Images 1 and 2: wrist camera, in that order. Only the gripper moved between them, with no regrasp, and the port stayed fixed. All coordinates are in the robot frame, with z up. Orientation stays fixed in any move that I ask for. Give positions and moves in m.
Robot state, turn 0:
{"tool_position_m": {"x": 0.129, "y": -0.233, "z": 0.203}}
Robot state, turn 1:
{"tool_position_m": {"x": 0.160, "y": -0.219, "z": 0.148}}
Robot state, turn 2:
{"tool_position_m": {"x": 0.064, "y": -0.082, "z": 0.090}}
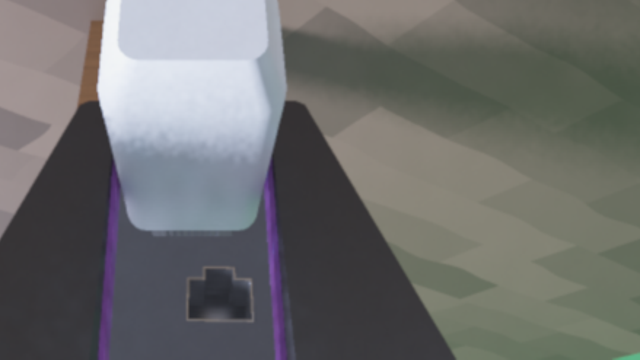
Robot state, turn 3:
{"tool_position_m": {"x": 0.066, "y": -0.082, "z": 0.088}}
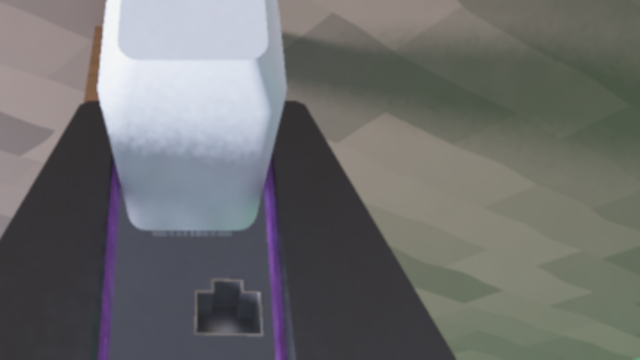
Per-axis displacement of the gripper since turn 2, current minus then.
{"x": 0.002, "y": 0.000, "z": -0.002}
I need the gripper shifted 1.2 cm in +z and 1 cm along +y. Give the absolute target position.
{"x": 0.066, "y": -0.072, "z": 0.100}
